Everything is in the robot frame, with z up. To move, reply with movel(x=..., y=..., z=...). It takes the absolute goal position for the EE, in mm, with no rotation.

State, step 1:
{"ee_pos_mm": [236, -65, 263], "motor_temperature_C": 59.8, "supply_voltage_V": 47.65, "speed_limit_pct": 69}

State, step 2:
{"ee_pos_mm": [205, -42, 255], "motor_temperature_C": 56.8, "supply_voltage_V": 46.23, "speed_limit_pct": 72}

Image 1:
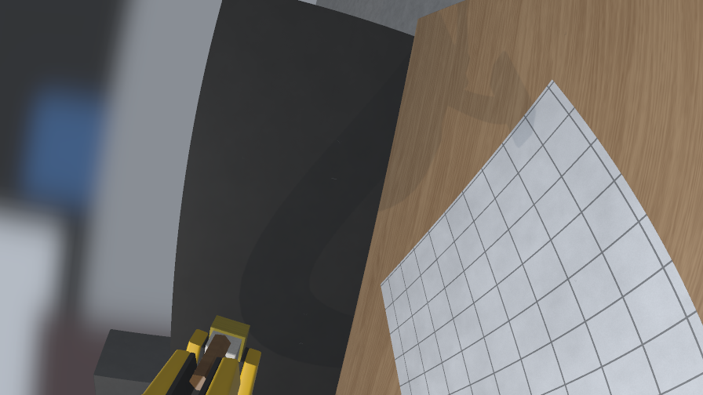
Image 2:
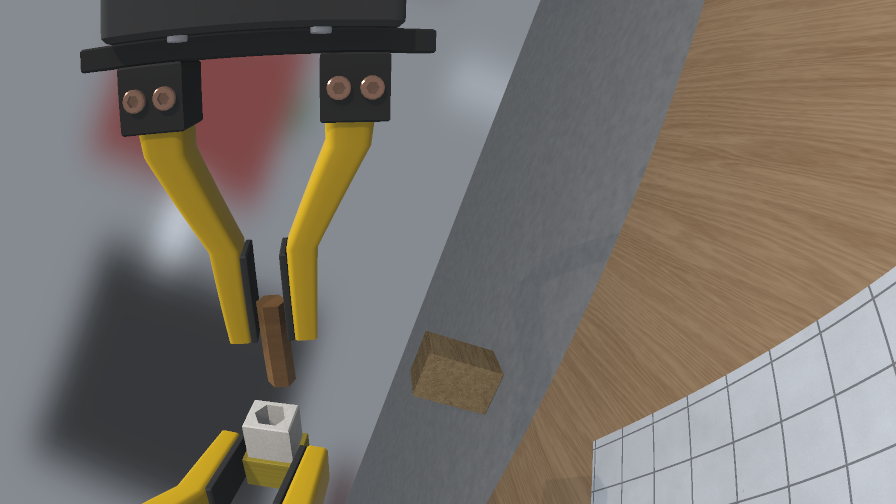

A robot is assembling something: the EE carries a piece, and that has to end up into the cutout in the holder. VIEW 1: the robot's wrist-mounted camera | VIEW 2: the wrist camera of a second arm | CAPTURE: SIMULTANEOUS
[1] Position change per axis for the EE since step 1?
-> [-31, 23, -8]
